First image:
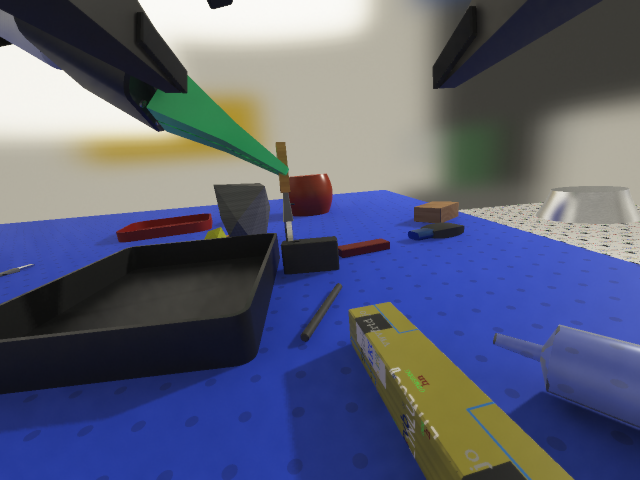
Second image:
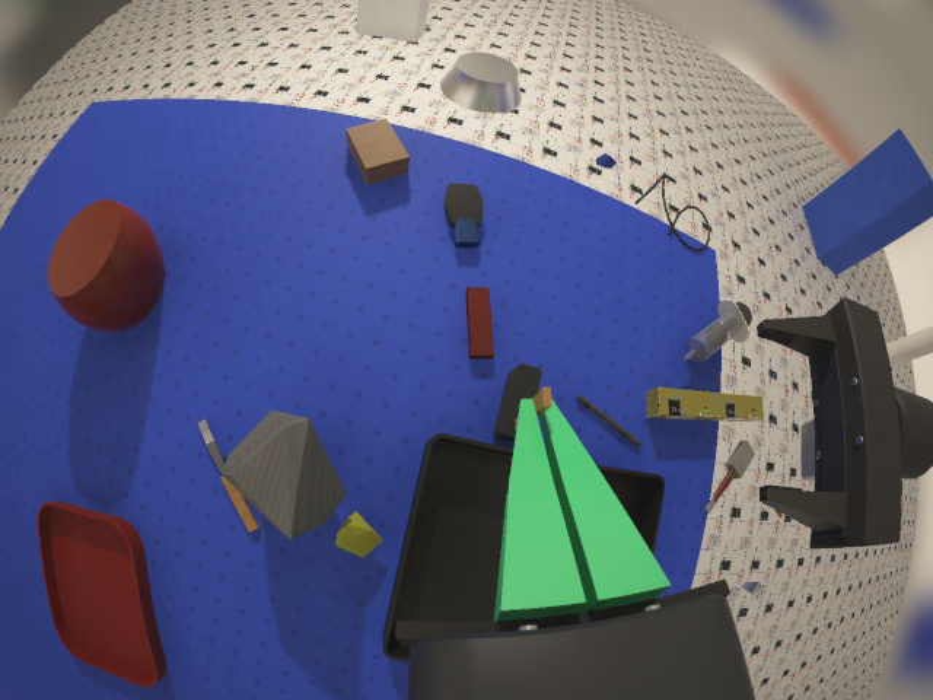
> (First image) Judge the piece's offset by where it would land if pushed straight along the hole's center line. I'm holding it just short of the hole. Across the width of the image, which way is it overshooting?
To the left.
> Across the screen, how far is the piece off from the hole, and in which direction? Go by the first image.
4.3 mm to the left
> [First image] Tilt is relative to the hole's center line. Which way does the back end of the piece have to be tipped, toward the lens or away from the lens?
Toward the lens
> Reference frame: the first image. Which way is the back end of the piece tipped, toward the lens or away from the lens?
Away from the lens
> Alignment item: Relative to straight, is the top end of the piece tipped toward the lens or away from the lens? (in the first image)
The top end is tipped 9° away from the lens.
